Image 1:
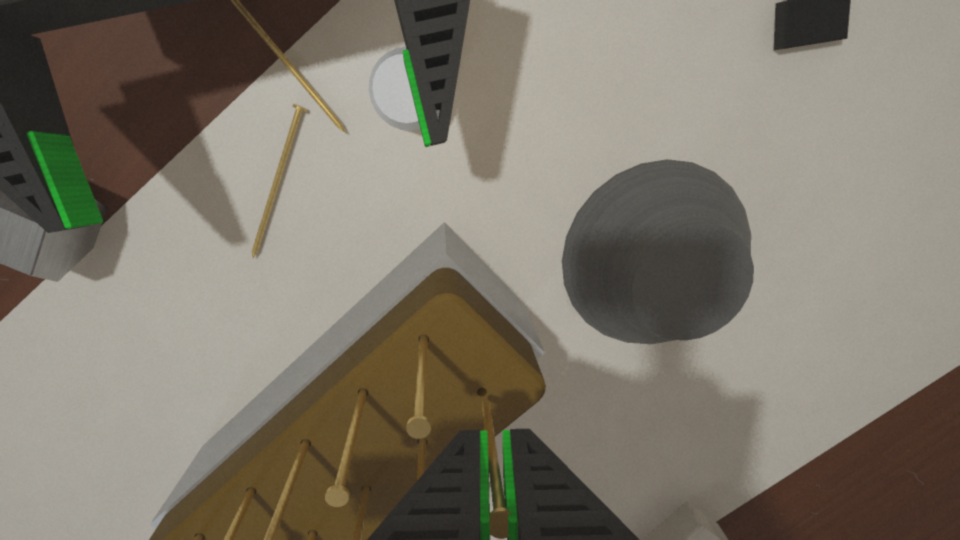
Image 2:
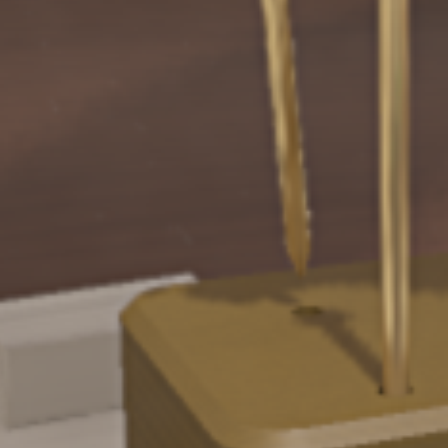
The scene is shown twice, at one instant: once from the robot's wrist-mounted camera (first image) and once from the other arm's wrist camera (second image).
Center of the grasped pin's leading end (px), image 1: [485, 399]
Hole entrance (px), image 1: [481, 392]
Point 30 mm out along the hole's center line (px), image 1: [491, 457]
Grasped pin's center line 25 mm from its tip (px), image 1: [489, 432]
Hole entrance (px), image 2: [307, 311]
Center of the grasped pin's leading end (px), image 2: [301, 277]
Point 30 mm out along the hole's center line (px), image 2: [302, 18]
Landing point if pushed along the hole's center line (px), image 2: [302, 309]
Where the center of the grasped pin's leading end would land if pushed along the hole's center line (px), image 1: [484, 392]
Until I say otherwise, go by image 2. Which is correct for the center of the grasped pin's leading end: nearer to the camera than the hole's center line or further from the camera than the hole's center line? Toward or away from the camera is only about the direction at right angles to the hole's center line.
Further
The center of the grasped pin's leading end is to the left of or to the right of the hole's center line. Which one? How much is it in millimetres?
0.6 mm left
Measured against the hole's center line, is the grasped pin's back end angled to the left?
Yes
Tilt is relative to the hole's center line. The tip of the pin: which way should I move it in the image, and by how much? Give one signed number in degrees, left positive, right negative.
3.6°
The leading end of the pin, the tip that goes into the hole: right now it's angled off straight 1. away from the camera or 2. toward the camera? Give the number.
1
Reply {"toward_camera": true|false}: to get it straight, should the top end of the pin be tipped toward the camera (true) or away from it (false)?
{"toward_camera": false}
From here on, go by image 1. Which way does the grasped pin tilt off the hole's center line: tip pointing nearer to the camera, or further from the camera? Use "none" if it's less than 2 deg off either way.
Further
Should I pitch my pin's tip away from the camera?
No.
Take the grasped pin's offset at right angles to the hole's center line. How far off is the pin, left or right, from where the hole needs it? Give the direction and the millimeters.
0.7 mm right
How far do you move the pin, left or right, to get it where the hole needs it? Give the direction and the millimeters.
0.7 mm left
